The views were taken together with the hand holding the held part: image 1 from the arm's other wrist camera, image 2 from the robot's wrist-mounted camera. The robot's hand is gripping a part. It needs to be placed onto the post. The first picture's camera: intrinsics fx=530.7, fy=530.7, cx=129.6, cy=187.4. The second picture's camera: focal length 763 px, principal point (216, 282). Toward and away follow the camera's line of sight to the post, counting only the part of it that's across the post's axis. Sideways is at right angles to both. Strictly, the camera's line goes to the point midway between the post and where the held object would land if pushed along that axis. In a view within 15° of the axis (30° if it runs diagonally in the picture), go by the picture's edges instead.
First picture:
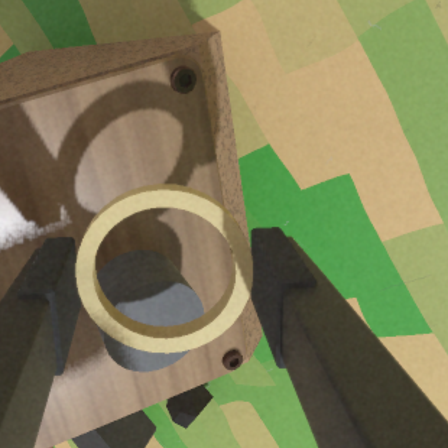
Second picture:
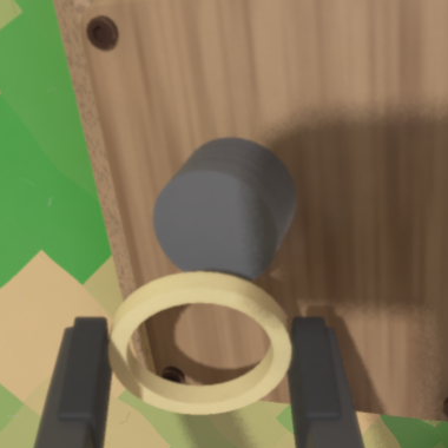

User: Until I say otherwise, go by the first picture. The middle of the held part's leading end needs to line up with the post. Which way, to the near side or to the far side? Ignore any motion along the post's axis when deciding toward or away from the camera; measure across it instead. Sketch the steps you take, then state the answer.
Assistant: The first picture: leading end at (163, 265), post at (155, 327)
The second picture: leading end at (200, 338), post at (213, 230)
Let g be the gap along the axis, d the offset away from the first picture's camera, and s the offset to the right in the first picture
s ≈ 8.6 mm
In the first picture it looks -9.7 mm out along the axis: 0.65 g + 0.76 d - 0.04 s = -9.7
In the second picture it looks 18.9 mm out along the axis: 0.57 g - 0.51 d + 0.64 s = 18.9
Solving: g = 7.1 mm, d = -18.4 mm
Answer: Far side
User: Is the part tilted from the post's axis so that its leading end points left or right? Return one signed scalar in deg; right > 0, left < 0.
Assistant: 14
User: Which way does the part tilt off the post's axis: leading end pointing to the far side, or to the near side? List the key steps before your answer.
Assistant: Leading end at (163, 265)
10 mm back along its center line: (164, 287)
If it were straight, that would be at (182, 290)
The difference has a component of 10.5 px to the near side
At about 4.33 px/mm, that's 10.5 / 4.33 = 2.4 mm
Its rear end leans asin(2.4 / 10) = 14° that way, so its leading end points to the far side
Answer: Far side
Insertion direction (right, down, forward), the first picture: [-0.29, -0.35, 0.89]
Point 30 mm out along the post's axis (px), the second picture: (153, 324)
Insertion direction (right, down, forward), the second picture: [0.31, -0.53, 0.79]
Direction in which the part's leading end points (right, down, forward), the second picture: [-0.02, -0.66, 0.75]
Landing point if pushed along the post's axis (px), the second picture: (211, 318)
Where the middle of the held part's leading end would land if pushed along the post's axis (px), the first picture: (152, 249)
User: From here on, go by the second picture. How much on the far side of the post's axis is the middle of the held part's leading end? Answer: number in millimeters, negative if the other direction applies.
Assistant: 18.6
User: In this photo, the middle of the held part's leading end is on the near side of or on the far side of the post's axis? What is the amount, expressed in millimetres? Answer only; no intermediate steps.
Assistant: Far side, 18.6 mm
